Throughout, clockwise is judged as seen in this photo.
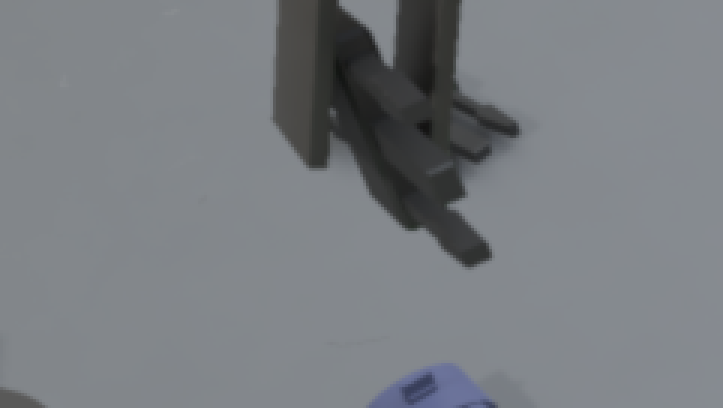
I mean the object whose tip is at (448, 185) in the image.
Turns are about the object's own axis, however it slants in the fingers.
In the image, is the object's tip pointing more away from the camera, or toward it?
toward

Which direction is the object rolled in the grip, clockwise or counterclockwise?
counterclockwise
